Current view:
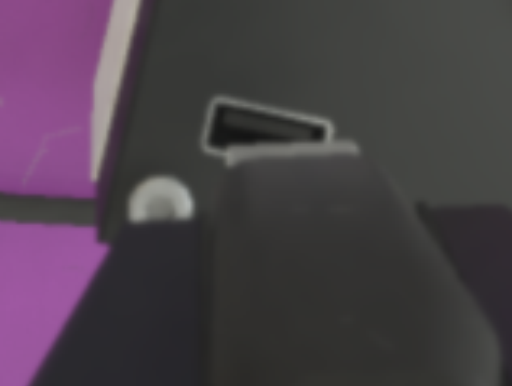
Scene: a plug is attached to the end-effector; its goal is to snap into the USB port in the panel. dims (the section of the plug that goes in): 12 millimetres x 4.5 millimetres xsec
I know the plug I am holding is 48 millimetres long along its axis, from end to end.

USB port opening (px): [267, 136]
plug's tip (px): [292, 166]
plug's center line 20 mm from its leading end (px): [313, 234]
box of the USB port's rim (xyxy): [204, 100, 329, 172]
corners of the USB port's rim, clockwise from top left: [215, 100], [329, 125], [318, 172], [204, 147]
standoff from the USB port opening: 10 mm
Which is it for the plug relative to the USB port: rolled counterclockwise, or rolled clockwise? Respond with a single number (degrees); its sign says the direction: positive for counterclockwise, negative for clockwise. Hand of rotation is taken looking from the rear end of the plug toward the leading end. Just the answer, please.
16.2
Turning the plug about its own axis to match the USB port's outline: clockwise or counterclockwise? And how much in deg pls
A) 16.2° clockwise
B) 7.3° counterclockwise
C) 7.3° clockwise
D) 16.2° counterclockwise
A
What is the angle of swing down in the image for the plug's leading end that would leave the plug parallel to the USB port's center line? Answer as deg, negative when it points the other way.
-1.3
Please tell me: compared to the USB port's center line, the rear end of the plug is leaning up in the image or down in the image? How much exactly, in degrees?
up, 1.3°
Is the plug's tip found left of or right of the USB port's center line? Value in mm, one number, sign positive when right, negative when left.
1
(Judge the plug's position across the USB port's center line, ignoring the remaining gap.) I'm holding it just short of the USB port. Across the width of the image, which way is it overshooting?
To the right.
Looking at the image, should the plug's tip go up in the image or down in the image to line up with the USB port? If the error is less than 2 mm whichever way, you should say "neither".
neither
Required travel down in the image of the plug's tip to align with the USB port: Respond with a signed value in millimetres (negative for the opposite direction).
0
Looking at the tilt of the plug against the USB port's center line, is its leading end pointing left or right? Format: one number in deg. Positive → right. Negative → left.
6.5
